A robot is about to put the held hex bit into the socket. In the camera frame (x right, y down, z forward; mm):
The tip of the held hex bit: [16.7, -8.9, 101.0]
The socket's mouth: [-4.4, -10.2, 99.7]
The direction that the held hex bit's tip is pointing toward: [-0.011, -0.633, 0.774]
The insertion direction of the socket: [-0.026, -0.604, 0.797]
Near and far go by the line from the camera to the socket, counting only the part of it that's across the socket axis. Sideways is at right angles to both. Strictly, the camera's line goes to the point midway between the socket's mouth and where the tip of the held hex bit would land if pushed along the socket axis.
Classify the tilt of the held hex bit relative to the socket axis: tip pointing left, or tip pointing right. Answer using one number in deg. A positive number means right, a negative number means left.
+1

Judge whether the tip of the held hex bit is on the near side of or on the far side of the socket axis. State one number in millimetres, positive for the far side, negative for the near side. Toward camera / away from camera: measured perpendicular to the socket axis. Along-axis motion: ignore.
+5

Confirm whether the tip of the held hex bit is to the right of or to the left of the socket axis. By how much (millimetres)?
Right, 21 mm

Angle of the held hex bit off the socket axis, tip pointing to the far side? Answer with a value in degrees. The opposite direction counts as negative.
-2
